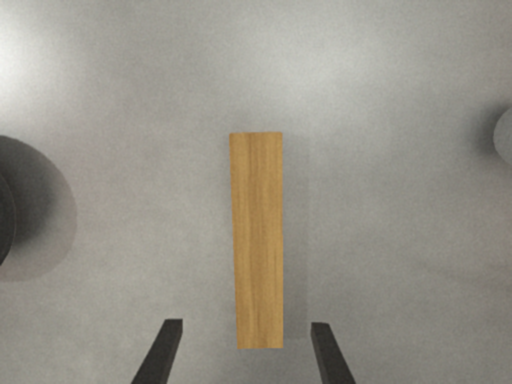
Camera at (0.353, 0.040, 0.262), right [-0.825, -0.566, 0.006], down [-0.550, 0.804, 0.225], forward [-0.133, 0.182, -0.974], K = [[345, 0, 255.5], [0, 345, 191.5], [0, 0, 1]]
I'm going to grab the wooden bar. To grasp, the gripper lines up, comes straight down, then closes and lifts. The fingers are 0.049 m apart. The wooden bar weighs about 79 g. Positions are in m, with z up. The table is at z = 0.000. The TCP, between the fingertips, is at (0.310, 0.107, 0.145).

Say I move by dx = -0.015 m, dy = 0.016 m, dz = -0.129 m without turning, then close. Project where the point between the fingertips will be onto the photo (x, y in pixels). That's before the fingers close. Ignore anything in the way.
(255, 248)

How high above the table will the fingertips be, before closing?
0.016 m

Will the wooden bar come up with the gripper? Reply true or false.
true
